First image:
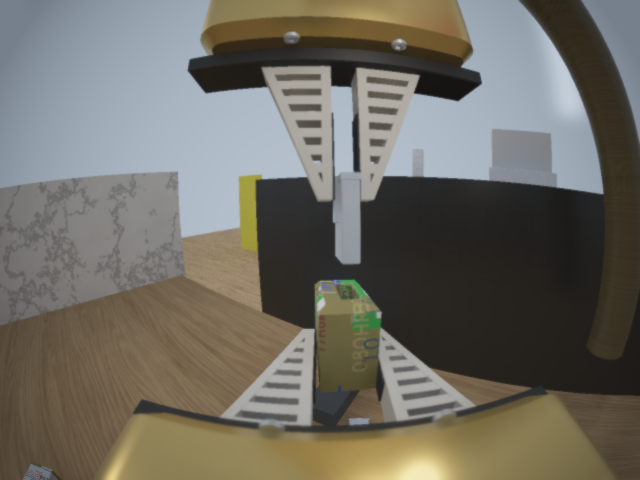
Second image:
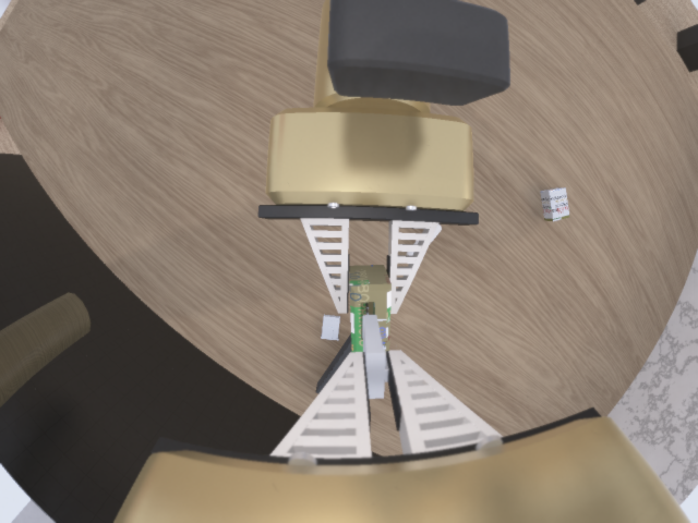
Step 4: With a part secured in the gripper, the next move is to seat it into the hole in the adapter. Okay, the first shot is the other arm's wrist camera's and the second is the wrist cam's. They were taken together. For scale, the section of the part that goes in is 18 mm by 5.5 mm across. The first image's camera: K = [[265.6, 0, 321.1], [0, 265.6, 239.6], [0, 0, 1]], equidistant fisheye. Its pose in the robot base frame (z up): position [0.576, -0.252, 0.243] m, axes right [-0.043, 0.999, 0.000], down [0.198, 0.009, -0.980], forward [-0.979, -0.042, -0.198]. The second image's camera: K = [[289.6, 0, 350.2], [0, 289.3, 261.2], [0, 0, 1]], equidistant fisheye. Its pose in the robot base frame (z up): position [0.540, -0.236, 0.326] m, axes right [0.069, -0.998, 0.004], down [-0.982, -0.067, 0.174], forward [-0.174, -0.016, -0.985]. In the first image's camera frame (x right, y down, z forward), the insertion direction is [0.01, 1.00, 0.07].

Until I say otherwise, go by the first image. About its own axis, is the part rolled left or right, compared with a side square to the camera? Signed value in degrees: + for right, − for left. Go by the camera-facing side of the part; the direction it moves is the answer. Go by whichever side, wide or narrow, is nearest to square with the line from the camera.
9

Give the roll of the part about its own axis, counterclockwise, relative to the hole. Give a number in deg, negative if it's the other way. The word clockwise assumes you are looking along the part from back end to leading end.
0
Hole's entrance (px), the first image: (346, 291)
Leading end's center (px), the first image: (346, 259)
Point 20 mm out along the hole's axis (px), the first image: (346, 231)
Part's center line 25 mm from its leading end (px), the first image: (346, 183)
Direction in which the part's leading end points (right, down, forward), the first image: [0.01, 1.00, 0.07]
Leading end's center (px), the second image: (369, 334)
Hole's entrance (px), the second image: (367, 321)
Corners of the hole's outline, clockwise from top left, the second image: (360, 302), (375, 301), (375, 339), (361, 340)
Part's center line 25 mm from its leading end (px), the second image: (375, 373)
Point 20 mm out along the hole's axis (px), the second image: (371, 347)
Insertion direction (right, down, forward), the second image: [-0.01, -0.30, 0.96]
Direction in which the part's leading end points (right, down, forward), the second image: [-0.01, -0.30, 0.96]
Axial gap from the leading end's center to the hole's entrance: 11 mm
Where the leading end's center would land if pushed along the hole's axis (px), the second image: (367, 321)
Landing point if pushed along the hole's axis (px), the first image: (346, 291)
